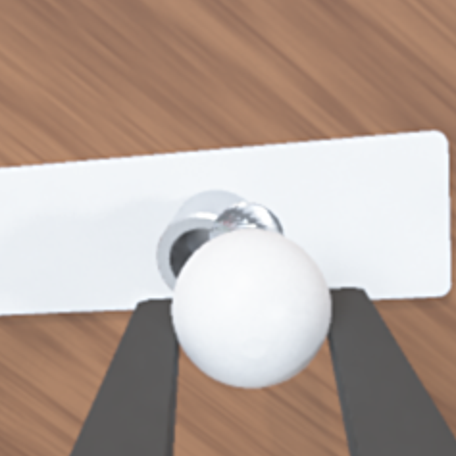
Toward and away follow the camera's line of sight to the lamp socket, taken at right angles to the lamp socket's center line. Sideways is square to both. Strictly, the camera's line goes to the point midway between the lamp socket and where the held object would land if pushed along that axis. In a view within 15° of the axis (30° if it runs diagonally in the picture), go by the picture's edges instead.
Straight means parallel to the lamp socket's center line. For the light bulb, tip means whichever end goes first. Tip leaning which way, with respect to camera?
Away from the camera.

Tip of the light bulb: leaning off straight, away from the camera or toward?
Away

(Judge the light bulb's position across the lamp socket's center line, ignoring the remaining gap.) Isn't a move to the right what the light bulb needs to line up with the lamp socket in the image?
No

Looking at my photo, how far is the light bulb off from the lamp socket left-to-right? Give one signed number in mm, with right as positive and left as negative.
+5.2 mm

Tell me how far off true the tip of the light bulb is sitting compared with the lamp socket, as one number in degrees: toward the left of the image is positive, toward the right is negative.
10°

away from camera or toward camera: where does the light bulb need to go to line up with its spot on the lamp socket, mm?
away from camera, 14.1 mm
